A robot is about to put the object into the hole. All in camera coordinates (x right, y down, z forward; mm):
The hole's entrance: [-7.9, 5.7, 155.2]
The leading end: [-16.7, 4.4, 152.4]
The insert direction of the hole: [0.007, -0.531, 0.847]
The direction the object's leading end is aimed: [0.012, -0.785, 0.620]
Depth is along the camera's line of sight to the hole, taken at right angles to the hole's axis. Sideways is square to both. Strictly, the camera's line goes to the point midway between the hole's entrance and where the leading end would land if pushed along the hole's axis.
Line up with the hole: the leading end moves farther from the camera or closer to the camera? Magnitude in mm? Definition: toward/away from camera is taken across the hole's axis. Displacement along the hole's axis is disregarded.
Farther, 1 mm
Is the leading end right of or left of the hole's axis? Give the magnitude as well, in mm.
Left, 9 mm
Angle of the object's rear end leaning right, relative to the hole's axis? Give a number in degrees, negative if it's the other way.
3
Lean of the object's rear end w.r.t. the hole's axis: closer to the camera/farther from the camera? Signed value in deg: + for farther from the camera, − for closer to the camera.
19
